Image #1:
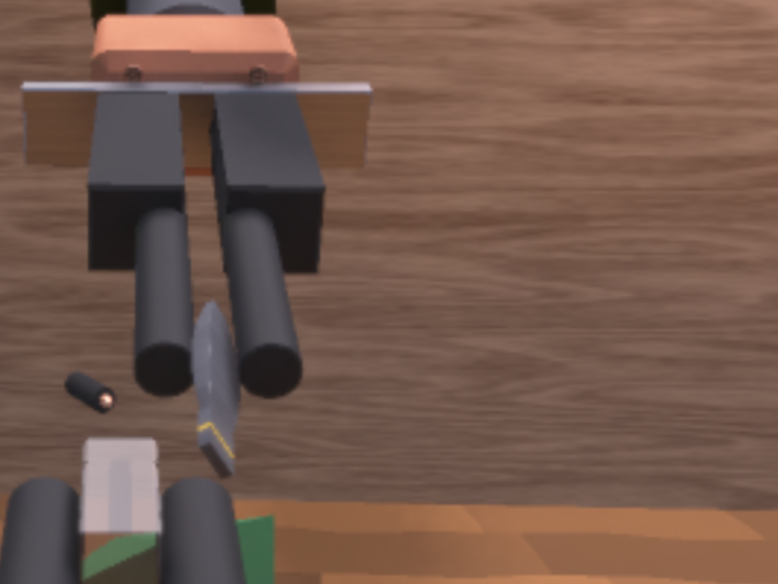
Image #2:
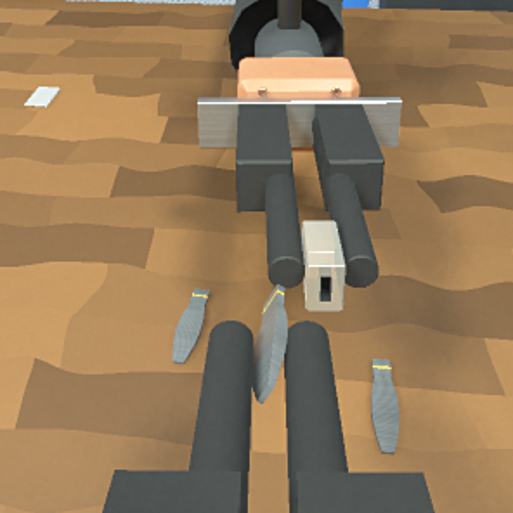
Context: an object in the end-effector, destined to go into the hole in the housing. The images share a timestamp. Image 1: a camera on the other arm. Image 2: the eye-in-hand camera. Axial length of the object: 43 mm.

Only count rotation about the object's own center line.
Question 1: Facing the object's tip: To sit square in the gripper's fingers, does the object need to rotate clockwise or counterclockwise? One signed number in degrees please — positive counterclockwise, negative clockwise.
-31
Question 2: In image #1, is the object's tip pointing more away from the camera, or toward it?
Toward
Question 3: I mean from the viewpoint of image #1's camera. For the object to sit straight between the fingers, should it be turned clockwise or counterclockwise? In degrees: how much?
Clockwise, 31°
